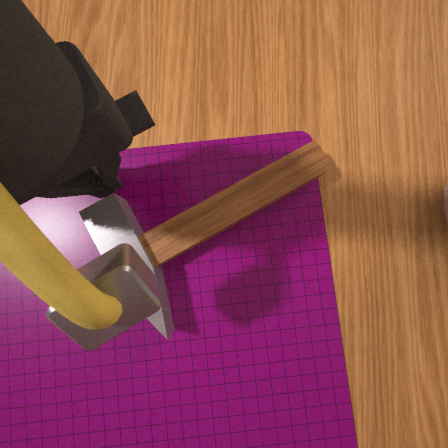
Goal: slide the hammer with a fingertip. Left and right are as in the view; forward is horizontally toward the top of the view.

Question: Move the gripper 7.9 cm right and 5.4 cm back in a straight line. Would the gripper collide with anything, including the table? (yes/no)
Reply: yes
